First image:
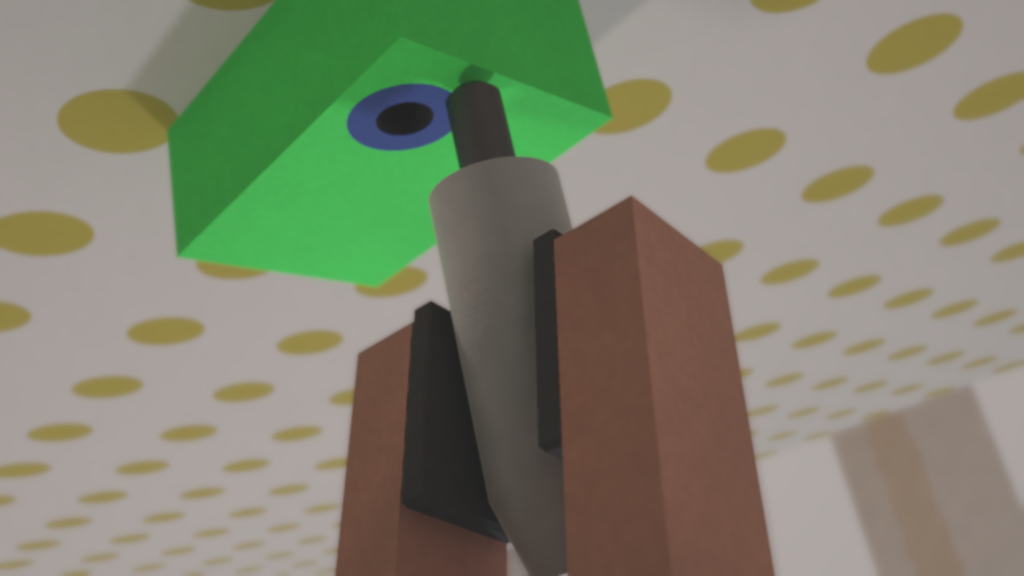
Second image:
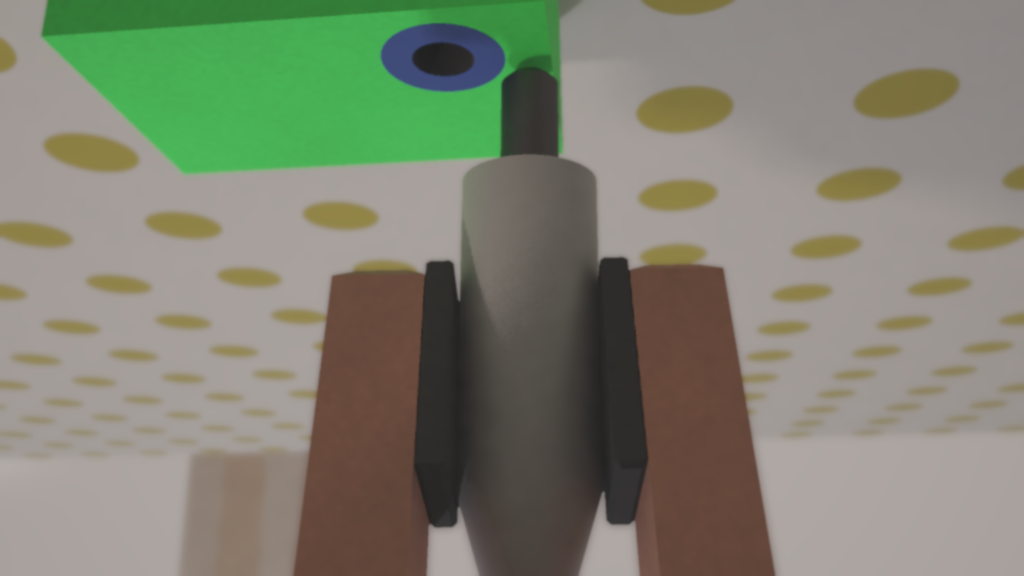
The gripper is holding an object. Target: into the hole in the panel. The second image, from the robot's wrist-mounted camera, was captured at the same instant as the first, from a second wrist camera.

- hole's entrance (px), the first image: (404, 118)
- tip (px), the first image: (471, 92)
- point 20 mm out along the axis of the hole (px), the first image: (439, 296)
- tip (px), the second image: (529, 77)
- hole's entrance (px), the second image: (443, 59)
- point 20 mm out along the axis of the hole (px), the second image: (439, 256)
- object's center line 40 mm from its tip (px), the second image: (528, 504)
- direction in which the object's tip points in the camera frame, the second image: [0.01, -0.96, 0.29]
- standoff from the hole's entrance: 1.4 mm
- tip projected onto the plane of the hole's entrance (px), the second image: (529, 64)
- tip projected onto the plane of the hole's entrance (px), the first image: (468, 80)
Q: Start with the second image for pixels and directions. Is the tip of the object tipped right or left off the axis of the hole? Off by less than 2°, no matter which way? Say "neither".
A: neither
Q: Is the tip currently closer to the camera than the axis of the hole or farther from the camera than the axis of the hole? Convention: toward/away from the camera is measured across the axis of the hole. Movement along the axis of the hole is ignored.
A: farther
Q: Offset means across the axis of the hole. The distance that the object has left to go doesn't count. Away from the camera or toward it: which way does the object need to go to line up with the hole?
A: toward
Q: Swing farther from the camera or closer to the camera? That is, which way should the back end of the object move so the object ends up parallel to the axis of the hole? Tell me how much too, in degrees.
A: closer, 1°
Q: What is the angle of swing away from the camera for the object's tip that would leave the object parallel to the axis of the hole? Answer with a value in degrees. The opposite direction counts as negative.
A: 1
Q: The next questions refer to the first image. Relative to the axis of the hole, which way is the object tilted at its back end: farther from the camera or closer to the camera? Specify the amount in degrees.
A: farther, 2°
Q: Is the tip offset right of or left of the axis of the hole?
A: right
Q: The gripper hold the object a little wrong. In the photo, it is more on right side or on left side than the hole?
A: Right side
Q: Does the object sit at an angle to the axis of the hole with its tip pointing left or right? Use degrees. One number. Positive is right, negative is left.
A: 0
